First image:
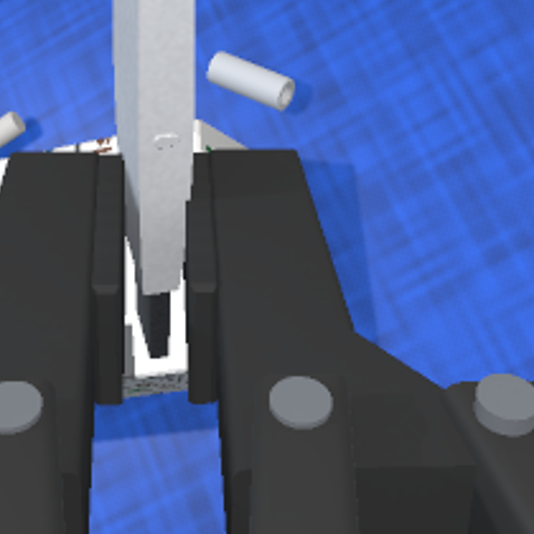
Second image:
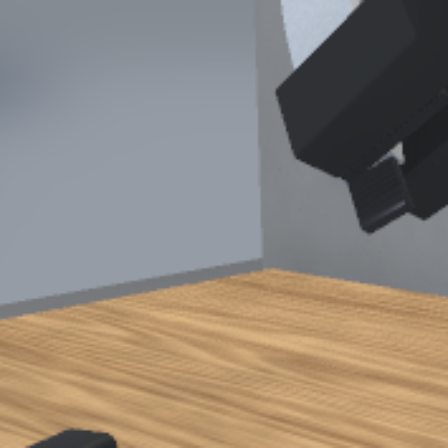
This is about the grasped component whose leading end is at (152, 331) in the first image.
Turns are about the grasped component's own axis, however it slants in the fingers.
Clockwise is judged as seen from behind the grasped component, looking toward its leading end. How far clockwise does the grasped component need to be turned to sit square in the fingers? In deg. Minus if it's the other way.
+11.4
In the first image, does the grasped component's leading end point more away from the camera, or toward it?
away
